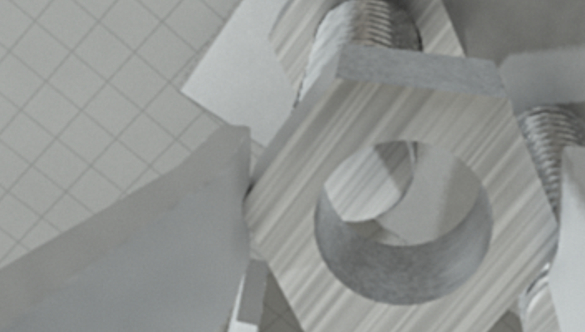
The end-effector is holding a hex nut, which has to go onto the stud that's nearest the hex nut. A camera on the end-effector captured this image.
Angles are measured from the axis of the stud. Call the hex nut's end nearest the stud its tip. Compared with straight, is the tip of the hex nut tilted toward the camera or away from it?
The tip is tilted 6° away from the camera.

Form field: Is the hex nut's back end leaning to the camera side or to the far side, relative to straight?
The back end leans 6° to the camera side.

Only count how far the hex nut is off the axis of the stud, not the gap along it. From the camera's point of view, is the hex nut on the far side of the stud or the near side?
The near side

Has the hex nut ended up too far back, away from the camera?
No

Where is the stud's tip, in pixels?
(347, 165)

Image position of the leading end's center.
(402, 173)

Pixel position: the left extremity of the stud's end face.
(283, 156)

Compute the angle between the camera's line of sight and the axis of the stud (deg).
26

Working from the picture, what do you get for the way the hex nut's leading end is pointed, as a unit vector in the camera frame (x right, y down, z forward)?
[-0.01, -0.38, 0.92]

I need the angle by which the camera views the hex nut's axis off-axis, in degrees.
20

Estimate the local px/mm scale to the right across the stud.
5.9

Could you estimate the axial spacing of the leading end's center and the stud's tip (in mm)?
15

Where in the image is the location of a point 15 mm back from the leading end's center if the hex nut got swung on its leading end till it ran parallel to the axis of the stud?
(399, 220)

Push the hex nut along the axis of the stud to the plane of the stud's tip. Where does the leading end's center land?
(405, 133)
